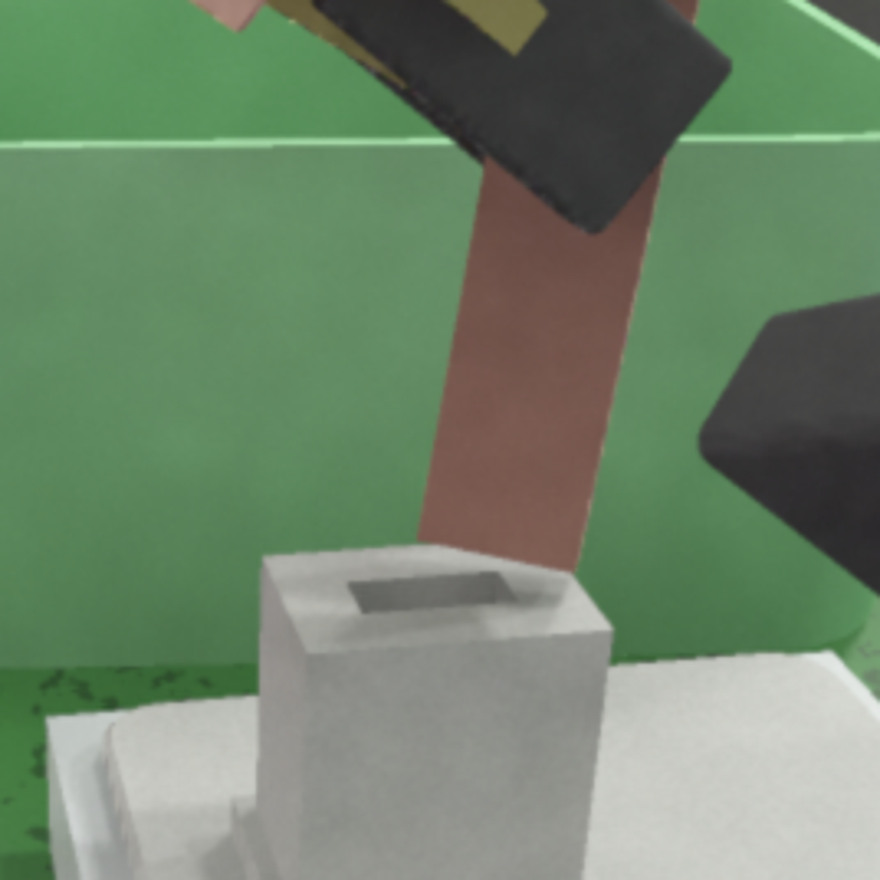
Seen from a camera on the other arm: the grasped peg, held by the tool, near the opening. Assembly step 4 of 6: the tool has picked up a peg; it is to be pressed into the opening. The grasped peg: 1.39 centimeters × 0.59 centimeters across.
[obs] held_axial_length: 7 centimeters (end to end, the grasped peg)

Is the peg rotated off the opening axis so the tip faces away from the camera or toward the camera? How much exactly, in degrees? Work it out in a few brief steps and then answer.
If it were straight, the peg would be seen about 64° from end-on
It's seen about 71° from end-on
Its rear end leans 71 - 64 = 7° away from the camera, so its tip points toward the camera
Answer: 7° toward
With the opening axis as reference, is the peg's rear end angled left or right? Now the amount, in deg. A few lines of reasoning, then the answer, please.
Tip at (498, 547)
20 mm back along its center line: (542, 325)
If it were straight, that would be at (518, 330)
The difference has a component of 24.6 px right
At about 12.11 px/mm, that's 24.6 / 12.11 = 2.0 mm
Its rear end leans asin(2.0 / 20) = 6° that way, so its tip points left
Answer: 6° right
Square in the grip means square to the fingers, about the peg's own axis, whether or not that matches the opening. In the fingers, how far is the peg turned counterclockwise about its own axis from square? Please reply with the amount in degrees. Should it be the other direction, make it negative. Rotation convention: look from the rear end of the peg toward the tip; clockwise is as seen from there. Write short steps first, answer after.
Across its tip, its midline runs from (421, 530) to (577, 563)
Square in the fingers, that would run from (423, 543) to (572, 550)
So it's rolled about 26° clockwise
Answer: -26
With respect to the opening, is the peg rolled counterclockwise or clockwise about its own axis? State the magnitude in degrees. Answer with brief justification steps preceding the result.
Across its tip, its midline runs from (421, 530) to (577, 563)
Matched to the opening, that would run from (423, 542) to (572, 551)
So it's rolled about 26° clockwise
Answer: 26° clockwise
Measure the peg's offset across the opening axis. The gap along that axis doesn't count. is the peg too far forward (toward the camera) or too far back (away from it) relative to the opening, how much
too far back, 3.0 mm
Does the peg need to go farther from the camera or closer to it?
Closer to the camera, by 3.0 mm.
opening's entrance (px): (431, 591)
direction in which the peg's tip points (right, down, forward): [-0.12, 0.91, 0.40]
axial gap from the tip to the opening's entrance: 3.4 mm
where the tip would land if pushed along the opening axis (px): (495, 581)
